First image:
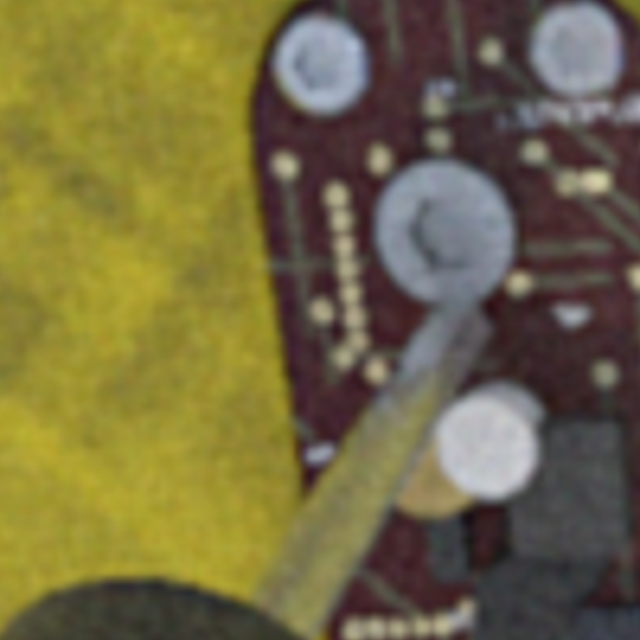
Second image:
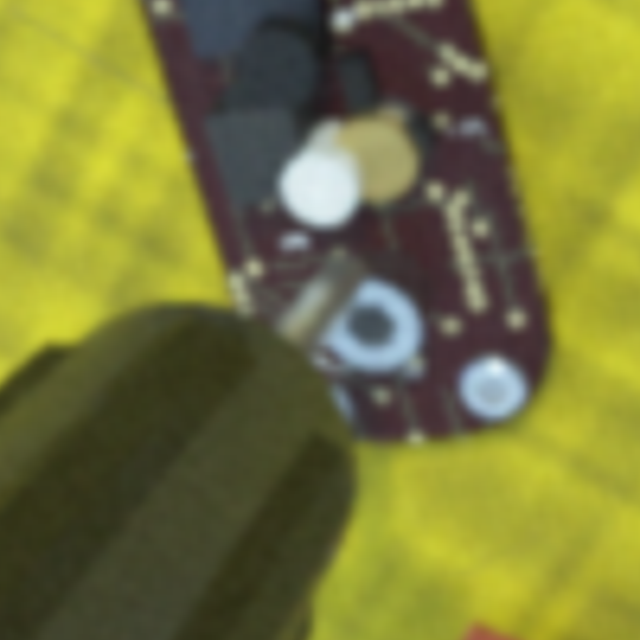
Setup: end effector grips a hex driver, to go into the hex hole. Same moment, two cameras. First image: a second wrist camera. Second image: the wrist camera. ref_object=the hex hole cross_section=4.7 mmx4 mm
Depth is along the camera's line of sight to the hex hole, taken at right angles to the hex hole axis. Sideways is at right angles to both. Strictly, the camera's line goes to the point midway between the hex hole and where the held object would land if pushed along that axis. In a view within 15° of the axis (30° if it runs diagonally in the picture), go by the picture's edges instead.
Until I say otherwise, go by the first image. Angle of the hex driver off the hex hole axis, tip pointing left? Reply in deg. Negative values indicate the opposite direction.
-6

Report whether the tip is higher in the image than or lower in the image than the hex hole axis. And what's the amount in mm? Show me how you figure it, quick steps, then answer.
Tip at (461, 324), hex hole at (445, 234)
Gap along the axis ≈ 0.6 mm
Pushed straight in, it lands at (463, 322)
Its miss has a component of 89.1 px down in the image
Scale that way ≈ 17.61 px/mm
Offset = 89.1 / 17.61 = 5.1 mm
So: 5.1 mm lower

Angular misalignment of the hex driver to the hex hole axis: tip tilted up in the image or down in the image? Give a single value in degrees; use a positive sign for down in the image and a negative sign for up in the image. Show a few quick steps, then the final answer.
Tip at (461, 324)
30 mm back along its center line: (317, 558)
If it were straight, that would be at (362, 397)
The difference has a component of 166.6 px down in the image
At about 20.16 px/mm, that's 166.6 / 20.16 = 8.3 mm
Its back end leans asin(8.3 / 30) = 16° that way, so its tip points up in the image
So: -16

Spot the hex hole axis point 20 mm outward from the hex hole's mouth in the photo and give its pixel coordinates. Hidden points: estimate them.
(380, 269)

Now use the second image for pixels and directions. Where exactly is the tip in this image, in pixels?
(347, 274)

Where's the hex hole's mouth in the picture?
(371, 326)

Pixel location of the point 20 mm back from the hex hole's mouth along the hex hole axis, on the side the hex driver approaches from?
(308, 467)

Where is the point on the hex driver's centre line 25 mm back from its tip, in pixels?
(281, 355)

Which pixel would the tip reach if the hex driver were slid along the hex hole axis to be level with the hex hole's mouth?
(349, 270)
